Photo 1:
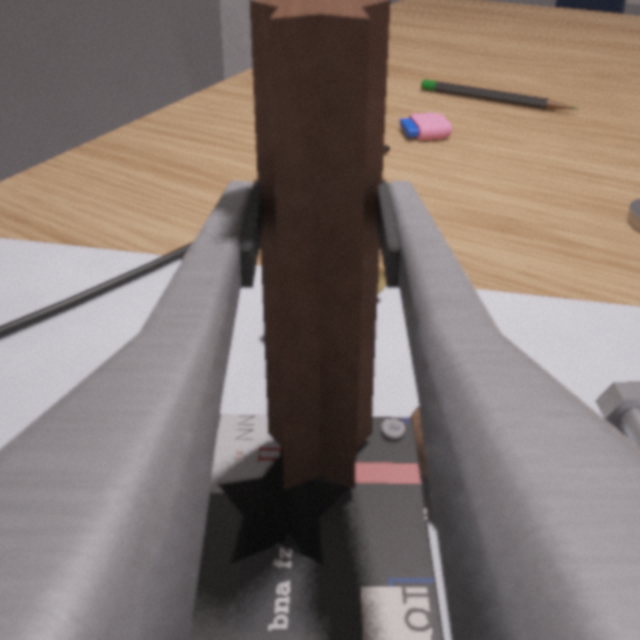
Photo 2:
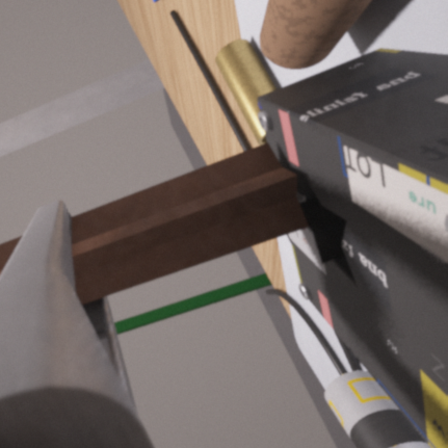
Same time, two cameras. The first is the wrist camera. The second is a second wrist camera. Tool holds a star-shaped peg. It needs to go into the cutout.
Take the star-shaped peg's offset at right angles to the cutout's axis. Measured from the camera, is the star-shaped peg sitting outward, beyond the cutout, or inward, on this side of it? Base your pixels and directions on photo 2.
Outward
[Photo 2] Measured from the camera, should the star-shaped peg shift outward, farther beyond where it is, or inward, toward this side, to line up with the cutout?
Inward
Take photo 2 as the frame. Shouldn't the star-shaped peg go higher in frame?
No
